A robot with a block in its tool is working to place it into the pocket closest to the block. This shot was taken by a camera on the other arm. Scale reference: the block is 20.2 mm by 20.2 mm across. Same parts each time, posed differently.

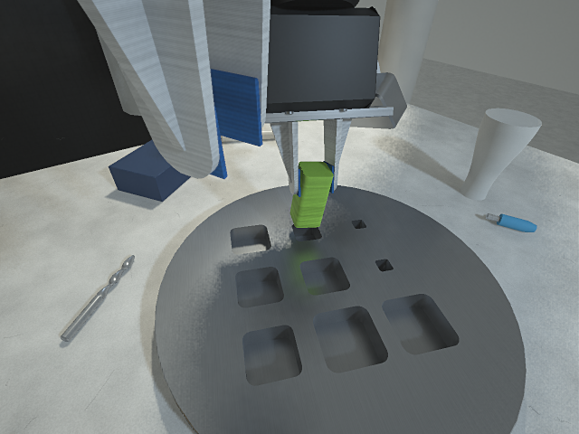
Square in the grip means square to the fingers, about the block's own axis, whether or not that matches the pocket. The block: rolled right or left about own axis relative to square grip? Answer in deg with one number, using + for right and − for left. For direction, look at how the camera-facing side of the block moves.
0
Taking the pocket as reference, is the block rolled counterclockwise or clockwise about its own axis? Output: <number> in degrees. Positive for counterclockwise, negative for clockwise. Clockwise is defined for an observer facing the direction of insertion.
0
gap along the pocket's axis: 14 mm

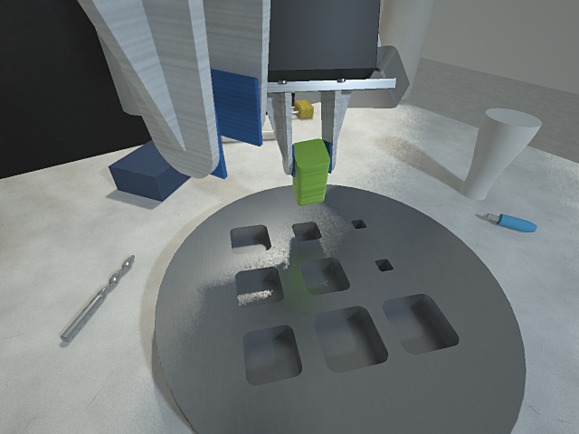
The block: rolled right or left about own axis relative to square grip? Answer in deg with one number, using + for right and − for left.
1
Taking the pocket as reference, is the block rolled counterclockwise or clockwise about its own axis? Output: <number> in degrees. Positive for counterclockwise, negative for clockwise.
0
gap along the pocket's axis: 34 mm

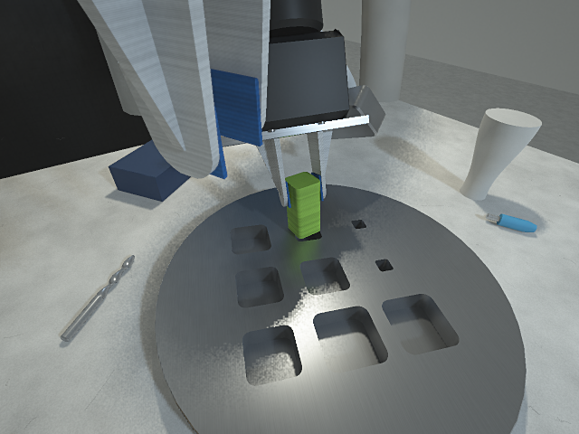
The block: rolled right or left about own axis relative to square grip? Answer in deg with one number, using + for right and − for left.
14
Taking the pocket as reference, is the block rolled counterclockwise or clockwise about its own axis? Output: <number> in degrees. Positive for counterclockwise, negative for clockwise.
17
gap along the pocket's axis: 2 mm

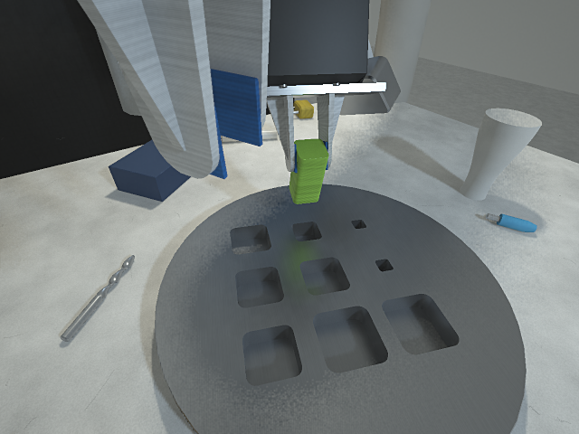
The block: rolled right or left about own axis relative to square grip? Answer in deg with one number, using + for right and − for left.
0
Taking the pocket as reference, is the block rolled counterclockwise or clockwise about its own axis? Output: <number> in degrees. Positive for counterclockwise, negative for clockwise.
0
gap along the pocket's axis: 26 mm

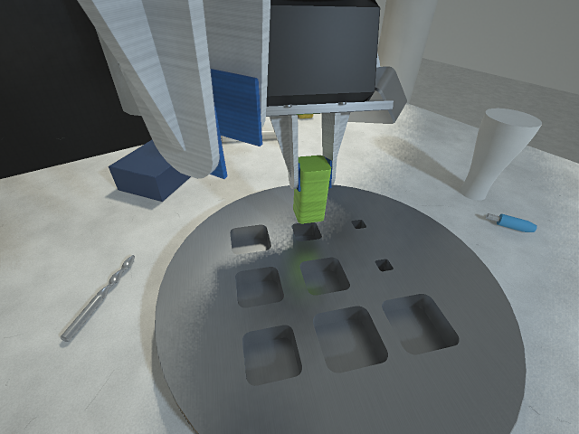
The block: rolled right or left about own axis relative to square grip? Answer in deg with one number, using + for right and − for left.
0
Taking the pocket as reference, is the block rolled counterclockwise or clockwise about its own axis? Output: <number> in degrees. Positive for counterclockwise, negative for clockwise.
0
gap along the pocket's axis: 18 mm

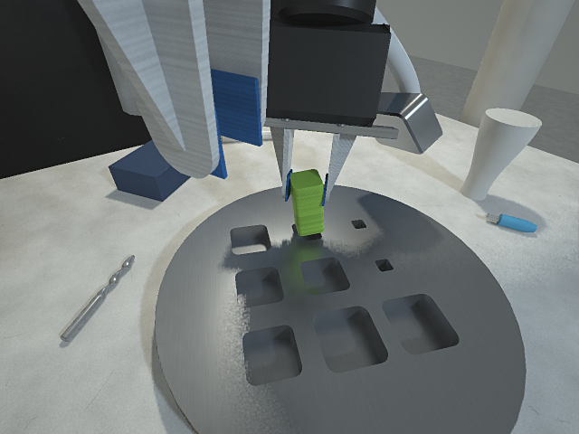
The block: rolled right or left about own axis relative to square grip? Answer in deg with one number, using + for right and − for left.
19
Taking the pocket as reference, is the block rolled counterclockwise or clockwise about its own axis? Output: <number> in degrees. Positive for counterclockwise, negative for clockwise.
-4
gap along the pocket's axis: 8 mm

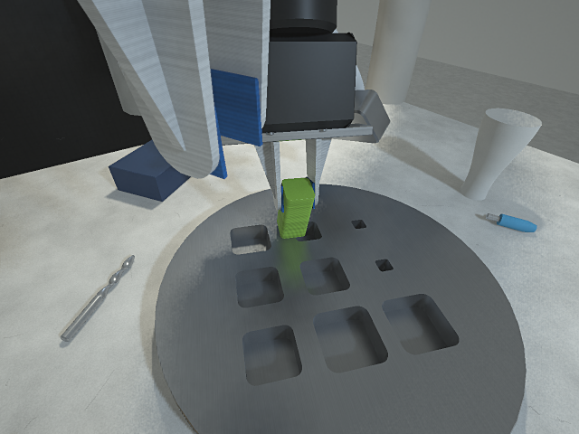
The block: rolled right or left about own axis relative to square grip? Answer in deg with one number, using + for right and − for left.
0
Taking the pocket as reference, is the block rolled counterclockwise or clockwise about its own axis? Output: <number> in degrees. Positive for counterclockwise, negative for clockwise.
0
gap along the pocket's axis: 2 mm
